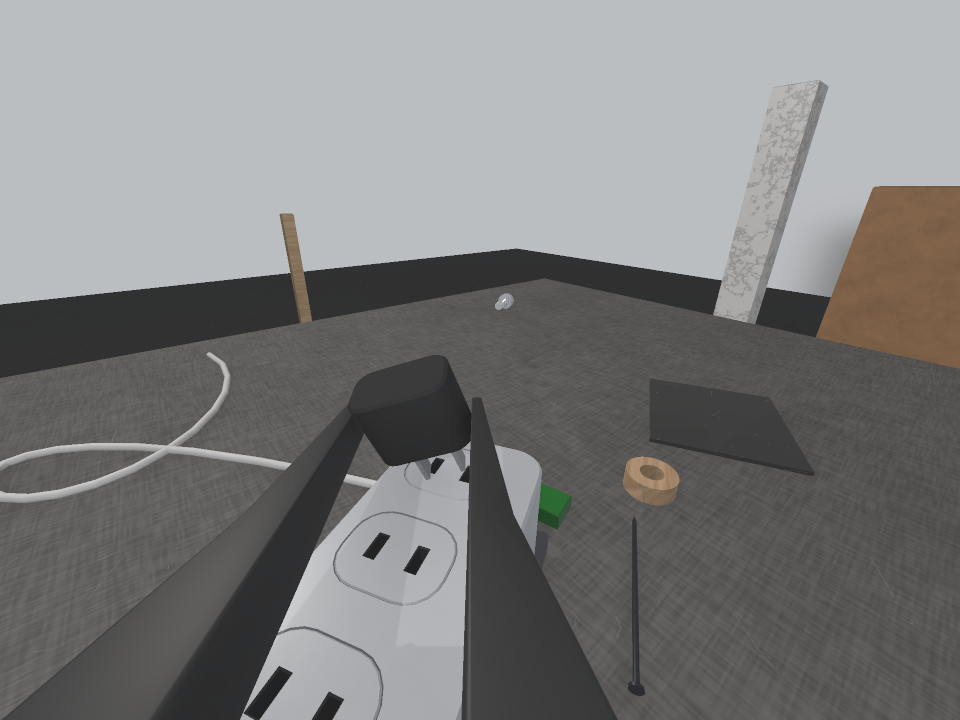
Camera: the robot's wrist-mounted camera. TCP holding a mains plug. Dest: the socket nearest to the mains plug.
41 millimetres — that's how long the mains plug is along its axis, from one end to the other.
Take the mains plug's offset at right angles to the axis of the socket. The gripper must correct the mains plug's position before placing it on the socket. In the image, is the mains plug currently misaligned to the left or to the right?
To the left

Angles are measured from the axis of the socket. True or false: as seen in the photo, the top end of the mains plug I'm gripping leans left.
True

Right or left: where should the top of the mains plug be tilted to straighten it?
right

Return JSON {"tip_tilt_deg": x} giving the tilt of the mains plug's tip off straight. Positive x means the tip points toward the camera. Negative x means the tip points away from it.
{"tip_tilt_deg": -10}

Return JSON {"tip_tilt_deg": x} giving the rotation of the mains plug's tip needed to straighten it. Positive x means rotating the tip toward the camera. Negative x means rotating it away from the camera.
{"tip_tilt_deg": 10}

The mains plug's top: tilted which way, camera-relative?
Toward the camera.

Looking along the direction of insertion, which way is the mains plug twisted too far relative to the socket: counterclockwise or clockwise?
counterclockwise

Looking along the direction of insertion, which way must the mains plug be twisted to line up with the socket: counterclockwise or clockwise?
clockwise

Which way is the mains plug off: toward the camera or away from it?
Toward the camera, 2.7 mm.

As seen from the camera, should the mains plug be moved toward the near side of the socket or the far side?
far

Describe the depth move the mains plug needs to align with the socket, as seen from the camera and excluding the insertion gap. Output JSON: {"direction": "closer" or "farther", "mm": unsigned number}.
{"direction": "farther", "mm": 2.7}
